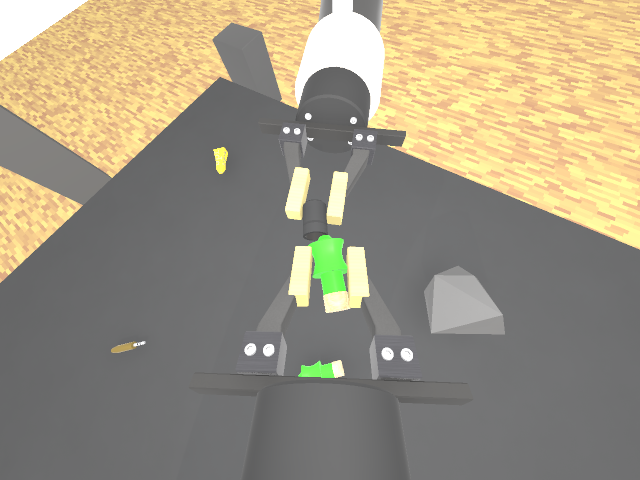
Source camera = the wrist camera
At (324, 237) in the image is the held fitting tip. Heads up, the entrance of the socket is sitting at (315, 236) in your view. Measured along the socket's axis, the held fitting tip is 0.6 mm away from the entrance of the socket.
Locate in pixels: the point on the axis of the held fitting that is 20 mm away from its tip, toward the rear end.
(329, 266)

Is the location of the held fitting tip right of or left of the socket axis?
Right

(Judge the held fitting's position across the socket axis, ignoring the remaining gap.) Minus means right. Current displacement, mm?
-5.8 mm

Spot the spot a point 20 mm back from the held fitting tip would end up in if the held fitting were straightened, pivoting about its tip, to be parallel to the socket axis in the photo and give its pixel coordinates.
(325, 266)

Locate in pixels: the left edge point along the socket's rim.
(305, 236)

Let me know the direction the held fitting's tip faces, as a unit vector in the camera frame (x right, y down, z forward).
[-0.17, -0.92, 0.35]

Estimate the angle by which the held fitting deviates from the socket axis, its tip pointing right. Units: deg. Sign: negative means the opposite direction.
-7.2

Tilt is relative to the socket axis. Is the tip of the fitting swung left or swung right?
It's swung left.

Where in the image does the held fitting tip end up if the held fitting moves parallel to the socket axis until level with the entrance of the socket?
(324, 236)
